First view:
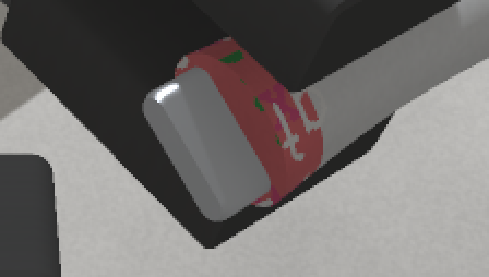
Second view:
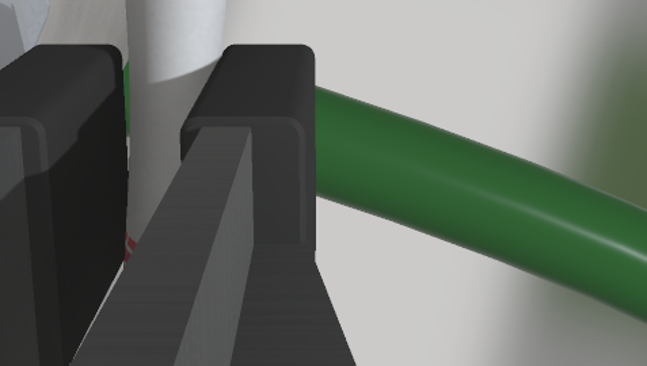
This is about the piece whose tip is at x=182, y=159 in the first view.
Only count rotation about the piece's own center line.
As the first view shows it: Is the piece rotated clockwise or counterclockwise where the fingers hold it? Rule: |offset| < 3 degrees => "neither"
clockwise
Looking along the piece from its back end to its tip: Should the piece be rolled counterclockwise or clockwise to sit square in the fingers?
clockwise
